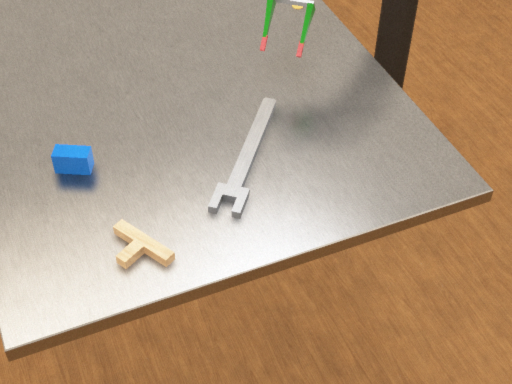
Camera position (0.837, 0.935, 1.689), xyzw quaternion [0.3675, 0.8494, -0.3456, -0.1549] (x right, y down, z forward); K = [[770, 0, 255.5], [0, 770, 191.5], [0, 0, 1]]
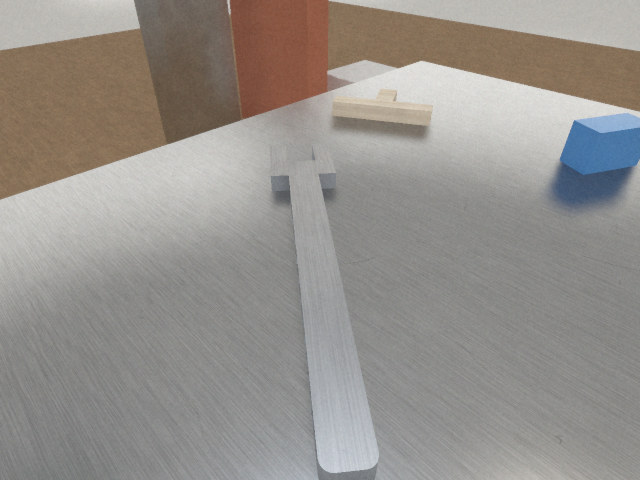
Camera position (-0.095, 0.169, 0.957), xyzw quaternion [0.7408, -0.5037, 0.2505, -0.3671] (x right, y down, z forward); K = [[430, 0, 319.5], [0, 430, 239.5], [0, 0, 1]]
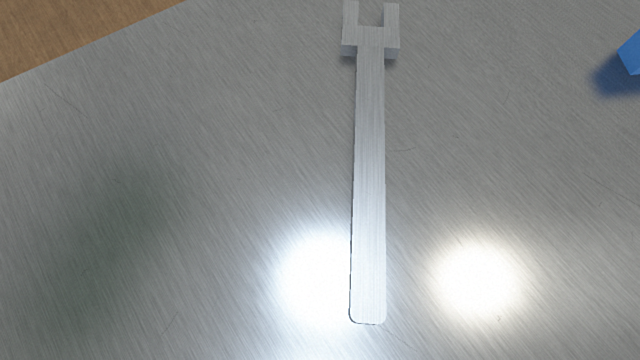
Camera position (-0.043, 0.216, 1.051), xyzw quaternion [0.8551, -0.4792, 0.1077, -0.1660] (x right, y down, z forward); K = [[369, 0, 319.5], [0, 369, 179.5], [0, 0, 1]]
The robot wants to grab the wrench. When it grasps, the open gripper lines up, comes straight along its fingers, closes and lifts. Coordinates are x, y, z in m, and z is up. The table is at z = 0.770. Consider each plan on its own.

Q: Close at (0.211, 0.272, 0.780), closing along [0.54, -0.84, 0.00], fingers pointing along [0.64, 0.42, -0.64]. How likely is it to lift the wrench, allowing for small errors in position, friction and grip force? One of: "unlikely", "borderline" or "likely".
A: unlikely

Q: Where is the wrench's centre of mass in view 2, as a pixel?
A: (312, 237)

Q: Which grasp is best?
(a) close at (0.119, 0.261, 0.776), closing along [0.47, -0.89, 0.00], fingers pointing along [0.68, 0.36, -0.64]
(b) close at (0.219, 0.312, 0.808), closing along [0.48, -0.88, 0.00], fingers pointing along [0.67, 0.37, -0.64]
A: (a)

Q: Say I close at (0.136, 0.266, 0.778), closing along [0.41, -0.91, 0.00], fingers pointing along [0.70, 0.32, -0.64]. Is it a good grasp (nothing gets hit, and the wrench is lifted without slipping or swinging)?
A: Yes.

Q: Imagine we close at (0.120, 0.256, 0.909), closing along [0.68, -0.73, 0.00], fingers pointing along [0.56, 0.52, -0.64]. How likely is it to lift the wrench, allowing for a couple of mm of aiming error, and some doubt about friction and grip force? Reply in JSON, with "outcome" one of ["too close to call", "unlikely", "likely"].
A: {"outcome": "unlikely"}

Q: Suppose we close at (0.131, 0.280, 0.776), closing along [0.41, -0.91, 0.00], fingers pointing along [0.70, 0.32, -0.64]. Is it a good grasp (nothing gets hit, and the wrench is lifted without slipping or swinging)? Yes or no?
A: Yes

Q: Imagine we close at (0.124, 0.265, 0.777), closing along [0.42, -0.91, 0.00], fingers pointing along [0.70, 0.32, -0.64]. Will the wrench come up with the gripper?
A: Yes.
